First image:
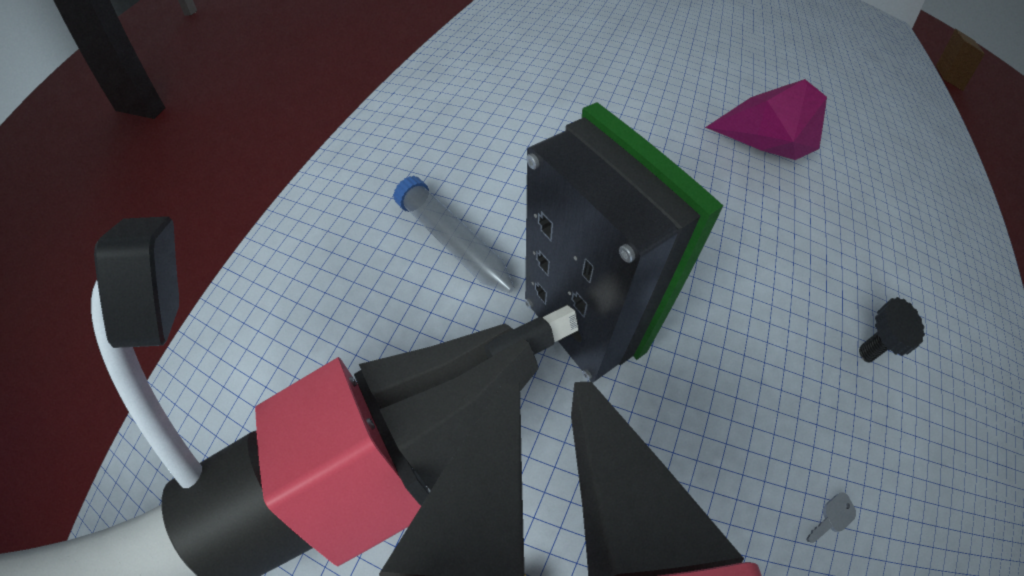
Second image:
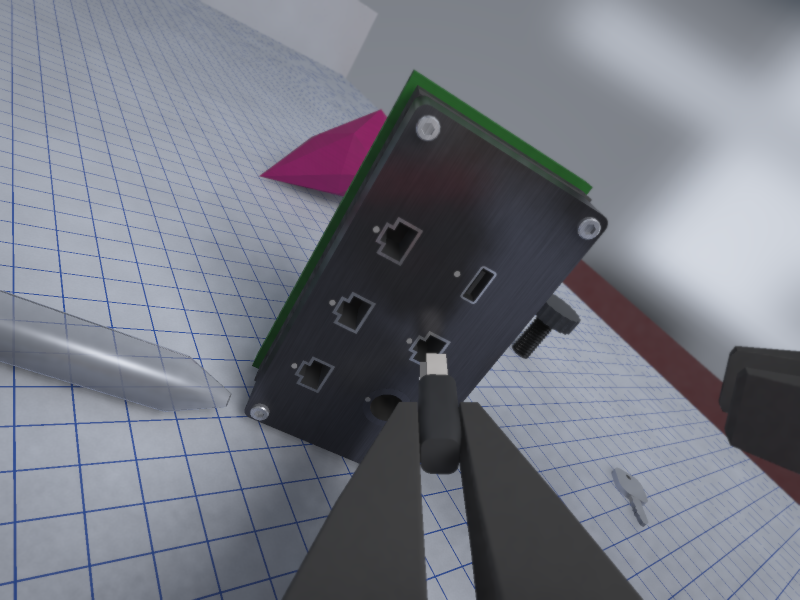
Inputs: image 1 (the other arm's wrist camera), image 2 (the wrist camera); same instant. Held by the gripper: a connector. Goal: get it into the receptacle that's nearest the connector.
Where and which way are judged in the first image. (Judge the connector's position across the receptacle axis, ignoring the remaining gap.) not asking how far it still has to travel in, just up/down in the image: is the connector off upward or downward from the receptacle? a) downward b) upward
a
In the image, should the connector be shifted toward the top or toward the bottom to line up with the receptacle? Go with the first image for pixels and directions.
Toward the top
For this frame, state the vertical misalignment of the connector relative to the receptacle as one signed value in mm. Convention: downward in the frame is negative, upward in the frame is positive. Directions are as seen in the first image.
-3 mm
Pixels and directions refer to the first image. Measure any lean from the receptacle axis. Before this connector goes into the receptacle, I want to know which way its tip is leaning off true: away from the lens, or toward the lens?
Away from the lens
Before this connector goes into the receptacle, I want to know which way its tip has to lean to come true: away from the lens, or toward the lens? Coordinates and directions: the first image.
Toward the lens
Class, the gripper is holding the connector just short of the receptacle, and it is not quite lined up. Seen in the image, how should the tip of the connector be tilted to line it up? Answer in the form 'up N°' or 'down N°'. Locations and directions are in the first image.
up 5.9°
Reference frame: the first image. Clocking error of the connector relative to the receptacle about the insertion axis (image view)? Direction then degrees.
CCW 30.5 deg
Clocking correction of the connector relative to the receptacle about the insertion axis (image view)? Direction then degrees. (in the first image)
CW 30.5 deg
